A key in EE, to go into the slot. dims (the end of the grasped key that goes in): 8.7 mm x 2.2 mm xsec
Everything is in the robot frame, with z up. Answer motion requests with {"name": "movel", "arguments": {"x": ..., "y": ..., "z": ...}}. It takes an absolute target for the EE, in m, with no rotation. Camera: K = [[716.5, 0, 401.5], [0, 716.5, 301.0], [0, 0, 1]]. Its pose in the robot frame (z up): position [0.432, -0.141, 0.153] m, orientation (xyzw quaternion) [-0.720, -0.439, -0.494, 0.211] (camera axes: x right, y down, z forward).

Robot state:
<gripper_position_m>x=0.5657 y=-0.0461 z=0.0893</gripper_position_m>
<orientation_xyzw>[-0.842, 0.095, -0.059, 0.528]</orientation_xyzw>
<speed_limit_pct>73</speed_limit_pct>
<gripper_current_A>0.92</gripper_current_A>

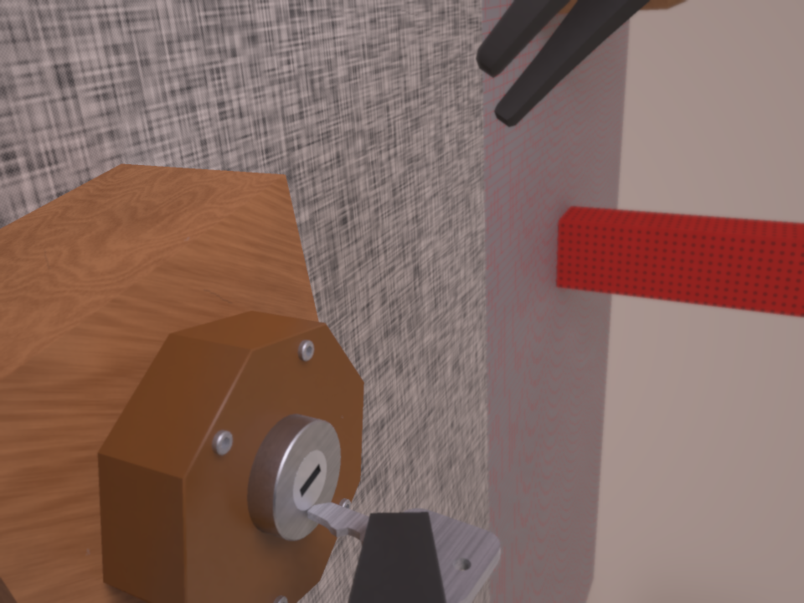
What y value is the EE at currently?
-0.0461 m

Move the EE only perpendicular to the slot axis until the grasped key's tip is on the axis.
{"name": "movel", "arguments": {"x": 0.5579, "y": -0.0430, "z": 0.0893}}
